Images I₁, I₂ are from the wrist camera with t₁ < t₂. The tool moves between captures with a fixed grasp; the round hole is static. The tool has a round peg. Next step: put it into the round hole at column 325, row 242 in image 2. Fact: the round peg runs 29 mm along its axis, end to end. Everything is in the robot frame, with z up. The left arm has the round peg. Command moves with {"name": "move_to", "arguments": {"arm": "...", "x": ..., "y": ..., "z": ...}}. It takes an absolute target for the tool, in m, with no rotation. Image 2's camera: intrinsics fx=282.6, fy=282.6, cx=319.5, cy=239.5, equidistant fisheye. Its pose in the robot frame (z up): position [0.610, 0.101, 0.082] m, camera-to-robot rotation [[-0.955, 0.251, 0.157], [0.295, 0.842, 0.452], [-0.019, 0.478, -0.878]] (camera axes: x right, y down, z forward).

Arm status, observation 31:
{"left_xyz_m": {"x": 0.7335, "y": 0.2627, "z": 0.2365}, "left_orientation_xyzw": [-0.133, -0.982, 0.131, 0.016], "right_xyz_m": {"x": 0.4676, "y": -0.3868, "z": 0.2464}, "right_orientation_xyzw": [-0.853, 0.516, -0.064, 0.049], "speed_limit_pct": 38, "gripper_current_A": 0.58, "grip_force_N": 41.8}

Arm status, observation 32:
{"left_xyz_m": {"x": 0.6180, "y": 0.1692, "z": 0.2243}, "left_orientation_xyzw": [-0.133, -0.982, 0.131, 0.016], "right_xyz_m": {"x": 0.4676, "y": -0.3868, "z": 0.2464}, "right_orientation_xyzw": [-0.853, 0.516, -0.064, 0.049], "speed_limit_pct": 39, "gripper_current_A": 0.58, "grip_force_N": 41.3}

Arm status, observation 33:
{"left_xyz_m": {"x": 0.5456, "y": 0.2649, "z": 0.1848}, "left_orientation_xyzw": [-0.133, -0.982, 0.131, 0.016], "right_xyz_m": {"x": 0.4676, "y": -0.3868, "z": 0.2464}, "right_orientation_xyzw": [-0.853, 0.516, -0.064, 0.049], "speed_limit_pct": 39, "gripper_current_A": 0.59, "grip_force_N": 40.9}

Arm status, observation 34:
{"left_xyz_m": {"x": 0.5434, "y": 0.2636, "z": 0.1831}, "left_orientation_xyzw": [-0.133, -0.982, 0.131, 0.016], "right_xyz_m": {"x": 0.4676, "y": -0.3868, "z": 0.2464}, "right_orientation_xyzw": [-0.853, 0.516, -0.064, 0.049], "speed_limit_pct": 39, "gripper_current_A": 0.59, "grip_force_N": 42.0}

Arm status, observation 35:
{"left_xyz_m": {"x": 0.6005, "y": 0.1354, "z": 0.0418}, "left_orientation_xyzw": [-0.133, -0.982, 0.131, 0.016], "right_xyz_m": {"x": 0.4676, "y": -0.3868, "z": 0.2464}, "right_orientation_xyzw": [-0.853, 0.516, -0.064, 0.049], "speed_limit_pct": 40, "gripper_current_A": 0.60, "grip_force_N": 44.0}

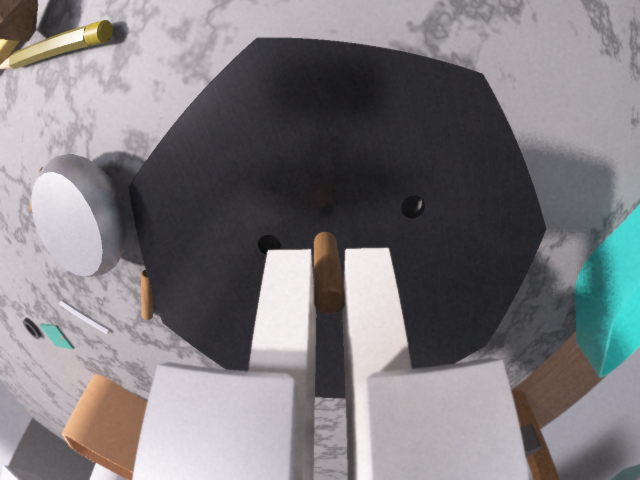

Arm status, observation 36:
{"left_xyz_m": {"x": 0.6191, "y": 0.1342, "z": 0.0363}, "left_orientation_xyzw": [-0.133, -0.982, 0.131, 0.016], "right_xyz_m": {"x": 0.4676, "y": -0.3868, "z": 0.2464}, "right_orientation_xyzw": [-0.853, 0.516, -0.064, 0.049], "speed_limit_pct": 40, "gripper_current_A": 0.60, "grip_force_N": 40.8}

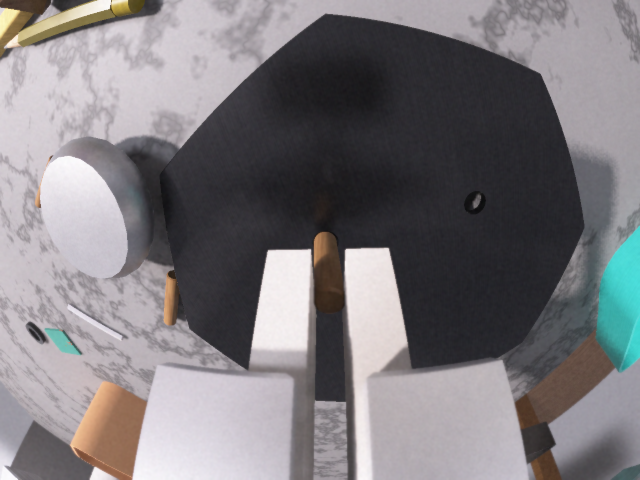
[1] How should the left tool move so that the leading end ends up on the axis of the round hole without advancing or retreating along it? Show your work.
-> Now at {"x": 0.6191, "y": 0.1342, "z": 0.0363}
Move by {"x": 0.0007, "y": 0.0027, "z": 0.0000}
x: 0.6191 + 0.0007 = 0.6198
y: 0.1342 + 0.0027 = 0.1369
z: 0.0363 + 0.0000 = 0.0363
Answer: {"name": "move_to", "arguments": {"arm": "left", "x": 0.6198, "y": 0.1369, "z": 0.0363}}
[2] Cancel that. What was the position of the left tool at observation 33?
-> {"x": 0.5456, "y": 0.2649, "z": 0.1848}
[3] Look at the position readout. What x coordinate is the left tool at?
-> 0.6191
